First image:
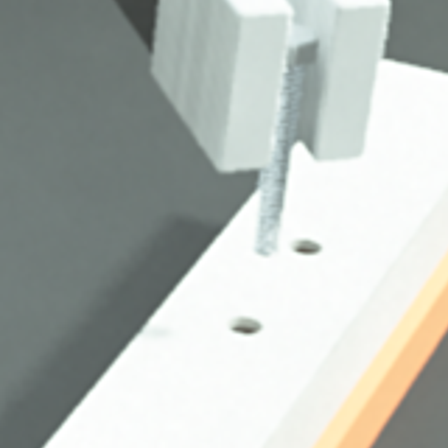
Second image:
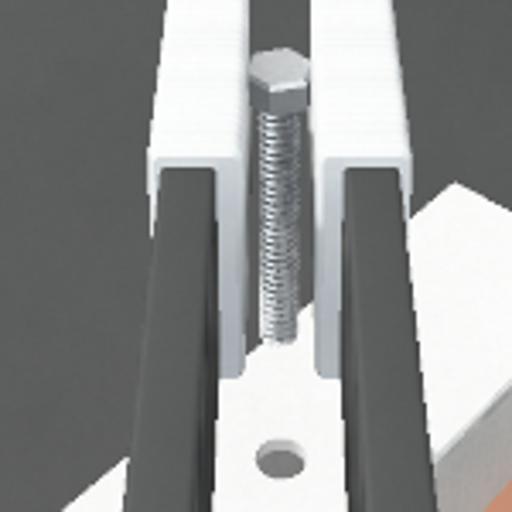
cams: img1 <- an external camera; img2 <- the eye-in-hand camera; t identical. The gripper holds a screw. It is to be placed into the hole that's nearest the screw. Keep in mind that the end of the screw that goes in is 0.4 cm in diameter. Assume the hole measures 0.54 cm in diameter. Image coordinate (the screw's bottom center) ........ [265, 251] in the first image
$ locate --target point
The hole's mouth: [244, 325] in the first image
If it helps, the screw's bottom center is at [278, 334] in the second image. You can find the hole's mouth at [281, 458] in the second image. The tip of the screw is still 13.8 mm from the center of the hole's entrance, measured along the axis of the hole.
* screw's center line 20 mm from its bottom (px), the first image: [282, 121]
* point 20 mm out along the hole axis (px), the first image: [260, 201]
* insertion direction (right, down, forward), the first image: [-0.02, 0.82, 0.57]
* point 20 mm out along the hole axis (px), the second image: [281, 310]
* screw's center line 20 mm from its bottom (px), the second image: [279, 176]
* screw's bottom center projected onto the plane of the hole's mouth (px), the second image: [278, 434]
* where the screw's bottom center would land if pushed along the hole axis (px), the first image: [254, 336]
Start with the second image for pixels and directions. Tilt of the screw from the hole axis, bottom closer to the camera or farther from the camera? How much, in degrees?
0°
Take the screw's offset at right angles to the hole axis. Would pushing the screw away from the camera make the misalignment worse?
Yes
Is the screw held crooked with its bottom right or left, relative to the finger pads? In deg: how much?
0°
